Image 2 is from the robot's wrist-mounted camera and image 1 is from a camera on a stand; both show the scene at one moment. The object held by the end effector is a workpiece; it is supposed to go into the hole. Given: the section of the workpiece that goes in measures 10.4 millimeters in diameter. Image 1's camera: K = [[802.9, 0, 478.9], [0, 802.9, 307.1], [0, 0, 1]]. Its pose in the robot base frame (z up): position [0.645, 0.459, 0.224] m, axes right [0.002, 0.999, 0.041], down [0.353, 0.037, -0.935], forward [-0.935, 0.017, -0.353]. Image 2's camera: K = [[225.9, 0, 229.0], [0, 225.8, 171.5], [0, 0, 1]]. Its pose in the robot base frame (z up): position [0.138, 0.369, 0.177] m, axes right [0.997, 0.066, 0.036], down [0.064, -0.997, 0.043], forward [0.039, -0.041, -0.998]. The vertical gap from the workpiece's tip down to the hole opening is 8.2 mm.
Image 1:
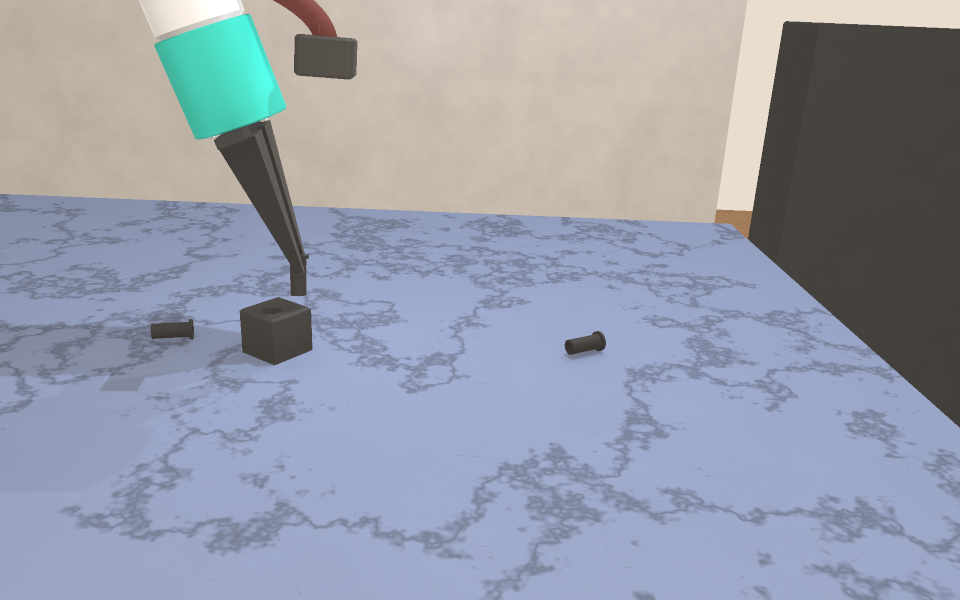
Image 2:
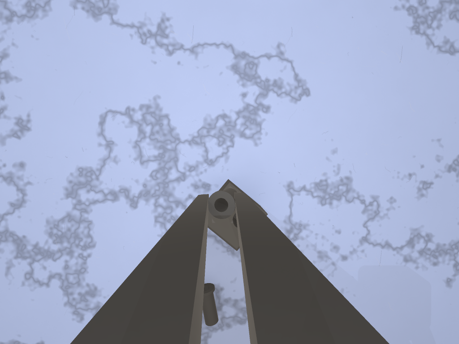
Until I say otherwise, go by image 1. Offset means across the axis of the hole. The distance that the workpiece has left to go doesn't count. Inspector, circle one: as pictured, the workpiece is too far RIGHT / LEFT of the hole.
Right
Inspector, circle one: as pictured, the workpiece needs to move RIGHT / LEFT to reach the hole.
Left
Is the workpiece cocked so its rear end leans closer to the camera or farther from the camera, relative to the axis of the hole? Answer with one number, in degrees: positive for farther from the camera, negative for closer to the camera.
12
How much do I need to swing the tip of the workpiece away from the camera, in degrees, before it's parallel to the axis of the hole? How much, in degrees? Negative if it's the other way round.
12
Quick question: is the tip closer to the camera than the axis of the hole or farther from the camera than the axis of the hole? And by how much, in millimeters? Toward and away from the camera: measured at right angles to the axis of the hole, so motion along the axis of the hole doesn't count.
farther, 5.3 mm
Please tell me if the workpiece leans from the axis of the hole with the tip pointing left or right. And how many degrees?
left, 1°
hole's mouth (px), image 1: (271, 310)
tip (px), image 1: (298, 295)
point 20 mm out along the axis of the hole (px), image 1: (270, 281)
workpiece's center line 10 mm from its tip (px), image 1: (298, 280)
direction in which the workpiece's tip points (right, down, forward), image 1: [-0.02, 0.99, 0.16]
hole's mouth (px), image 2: (242, 219)
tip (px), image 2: (230, 196)
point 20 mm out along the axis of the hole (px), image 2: (245, 228)
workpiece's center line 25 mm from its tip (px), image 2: (221, 204)
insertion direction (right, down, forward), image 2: [-0.04, -0.04, 1.00]
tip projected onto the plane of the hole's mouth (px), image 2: (229, 194)
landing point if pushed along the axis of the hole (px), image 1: (299, 306)
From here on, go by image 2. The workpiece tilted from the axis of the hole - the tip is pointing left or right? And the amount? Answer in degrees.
right, 12°
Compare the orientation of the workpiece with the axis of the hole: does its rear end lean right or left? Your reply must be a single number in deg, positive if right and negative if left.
-12
